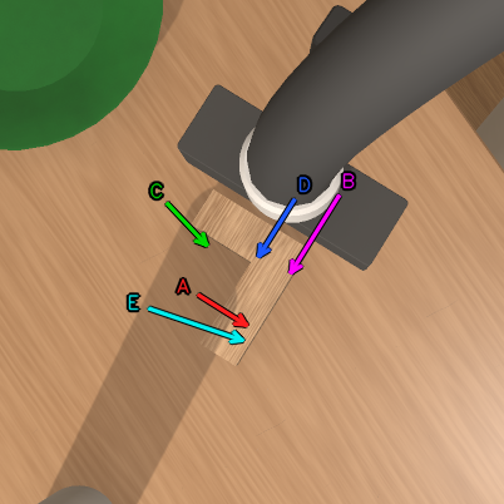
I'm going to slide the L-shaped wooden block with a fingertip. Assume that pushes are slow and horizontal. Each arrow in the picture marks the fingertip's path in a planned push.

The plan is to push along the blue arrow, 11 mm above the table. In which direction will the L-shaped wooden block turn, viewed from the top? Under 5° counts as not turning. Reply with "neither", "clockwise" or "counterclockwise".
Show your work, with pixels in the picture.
The push goes from (294, 200) to (259, 255).
In the picture, it goes mostly down.
The center of mass is at (247, 272).
The push's line passes through the center of mass.
Pushing down, through the center of mass, slides it with almost no turn.
Answer: neither
